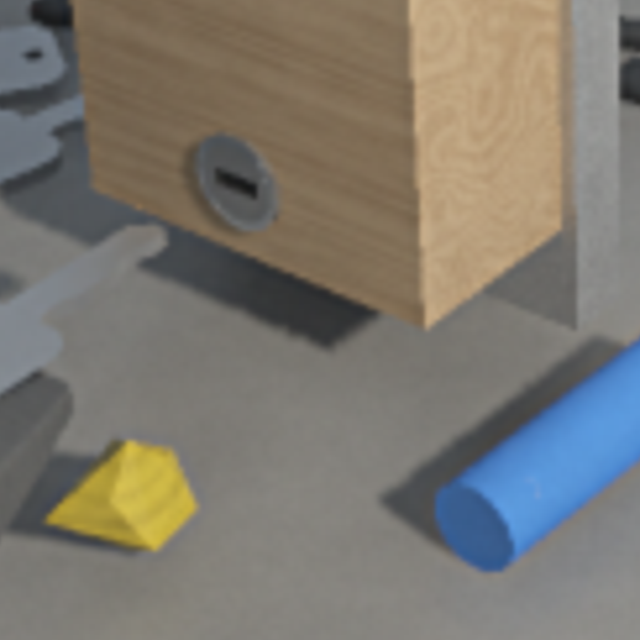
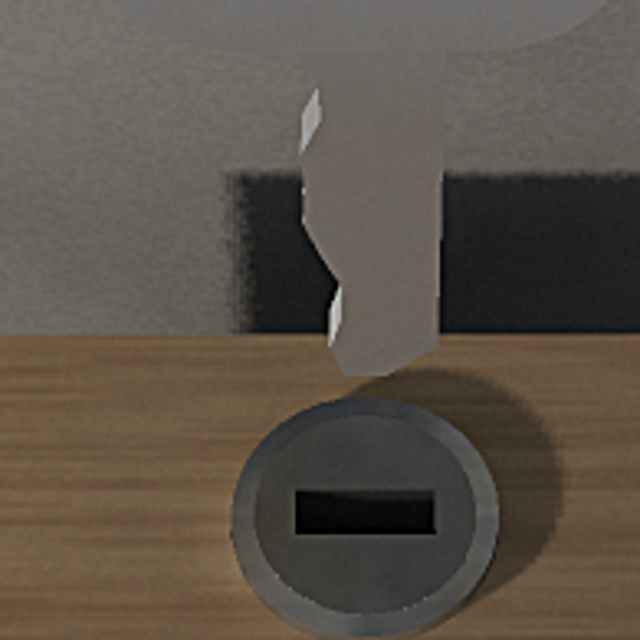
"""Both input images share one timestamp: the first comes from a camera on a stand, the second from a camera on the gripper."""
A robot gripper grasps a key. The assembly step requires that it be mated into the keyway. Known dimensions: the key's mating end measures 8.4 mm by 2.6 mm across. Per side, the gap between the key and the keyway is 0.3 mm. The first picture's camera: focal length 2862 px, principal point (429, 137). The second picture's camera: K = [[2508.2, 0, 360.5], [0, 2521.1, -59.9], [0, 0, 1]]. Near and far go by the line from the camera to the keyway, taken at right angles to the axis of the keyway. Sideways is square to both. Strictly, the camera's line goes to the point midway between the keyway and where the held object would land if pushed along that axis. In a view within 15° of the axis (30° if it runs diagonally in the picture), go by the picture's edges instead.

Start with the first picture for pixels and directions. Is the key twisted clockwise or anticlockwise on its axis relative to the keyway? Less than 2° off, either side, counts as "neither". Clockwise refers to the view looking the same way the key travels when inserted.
neither
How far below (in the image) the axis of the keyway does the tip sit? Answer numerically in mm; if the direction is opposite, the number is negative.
+0.2
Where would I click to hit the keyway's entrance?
(236, 183)
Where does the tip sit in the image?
(160, 233)
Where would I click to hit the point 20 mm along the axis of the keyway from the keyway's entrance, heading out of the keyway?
(150, 238)
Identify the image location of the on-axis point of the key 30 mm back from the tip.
(23, 321)
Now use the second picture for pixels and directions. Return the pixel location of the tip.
(365, 356)
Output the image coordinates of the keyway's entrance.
(365, 512)
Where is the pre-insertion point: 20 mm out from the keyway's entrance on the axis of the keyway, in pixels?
(365, 339)
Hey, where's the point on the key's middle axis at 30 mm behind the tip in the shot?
(362, 27)
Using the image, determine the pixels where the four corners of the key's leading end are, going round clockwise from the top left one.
(344, 337), (386, 337), (387, 375), (344, 375)
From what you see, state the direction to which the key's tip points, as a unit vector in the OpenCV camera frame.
[0.01, 0.67, 0.74]
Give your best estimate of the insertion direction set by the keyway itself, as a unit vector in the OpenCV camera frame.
[0.00, 0.67, 0.74]
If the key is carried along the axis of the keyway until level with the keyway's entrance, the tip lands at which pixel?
(365, 509)
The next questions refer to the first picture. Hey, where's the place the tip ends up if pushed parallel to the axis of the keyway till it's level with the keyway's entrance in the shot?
(236, 184)
